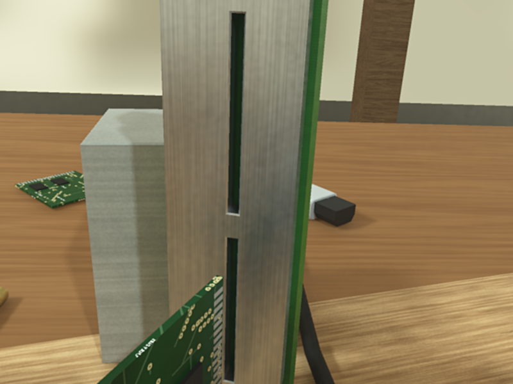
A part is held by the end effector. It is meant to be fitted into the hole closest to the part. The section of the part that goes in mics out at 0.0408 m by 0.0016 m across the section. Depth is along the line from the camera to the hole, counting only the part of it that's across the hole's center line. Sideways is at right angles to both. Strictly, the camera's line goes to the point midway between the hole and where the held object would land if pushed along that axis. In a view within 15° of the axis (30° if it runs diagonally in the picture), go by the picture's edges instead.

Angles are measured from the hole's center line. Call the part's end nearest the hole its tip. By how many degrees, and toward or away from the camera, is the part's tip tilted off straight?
4.9 degrees, toward the camera.
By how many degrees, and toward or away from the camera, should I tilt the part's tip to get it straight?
4.9 degrees, away from the camera.
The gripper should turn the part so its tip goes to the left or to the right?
So the tip goes to the left.
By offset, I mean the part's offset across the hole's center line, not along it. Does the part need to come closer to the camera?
Yes.
